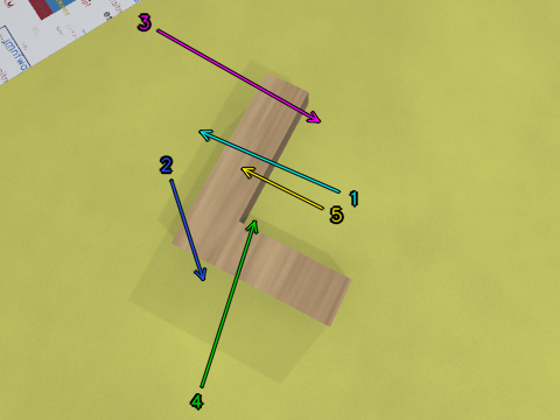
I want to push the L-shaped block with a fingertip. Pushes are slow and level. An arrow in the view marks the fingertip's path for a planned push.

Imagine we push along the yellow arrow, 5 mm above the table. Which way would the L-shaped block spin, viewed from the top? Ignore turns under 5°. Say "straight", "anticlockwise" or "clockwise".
anticlockwise
